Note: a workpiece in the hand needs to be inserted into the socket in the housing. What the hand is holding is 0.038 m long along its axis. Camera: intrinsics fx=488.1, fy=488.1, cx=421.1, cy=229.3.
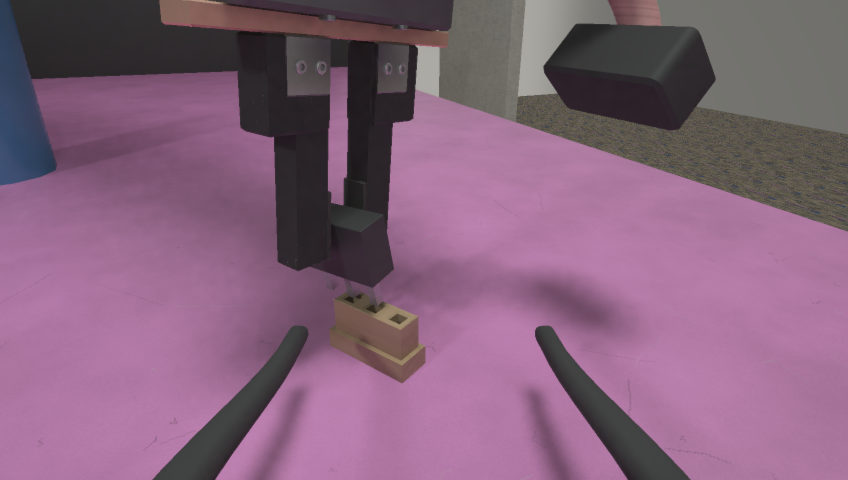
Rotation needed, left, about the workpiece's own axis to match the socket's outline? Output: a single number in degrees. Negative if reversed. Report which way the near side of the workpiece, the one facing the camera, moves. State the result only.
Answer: 2

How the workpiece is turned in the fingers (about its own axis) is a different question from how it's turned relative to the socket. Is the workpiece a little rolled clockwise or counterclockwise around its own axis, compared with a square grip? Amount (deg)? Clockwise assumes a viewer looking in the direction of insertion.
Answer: 0 degrees

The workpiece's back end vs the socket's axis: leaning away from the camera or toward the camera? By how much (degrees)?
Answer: 5 degrees toward

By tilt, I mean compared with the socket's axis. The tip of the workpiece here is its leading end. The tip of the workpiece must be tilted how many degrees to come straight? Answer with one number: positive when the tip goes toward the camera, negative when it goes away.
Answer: +5°

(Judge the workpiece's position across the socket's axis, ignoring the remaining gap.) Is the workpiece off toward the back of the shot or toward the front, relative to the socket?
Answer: Toward the back

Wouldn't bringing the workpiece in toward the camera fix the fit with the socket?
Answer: Yes
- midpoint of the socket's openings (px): (374, 306)
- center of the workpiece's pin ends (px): (354, 294)
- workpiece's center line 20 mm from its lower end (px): (343, 253)
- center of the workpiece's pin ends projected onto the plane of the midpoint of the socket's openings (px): (354, 296)
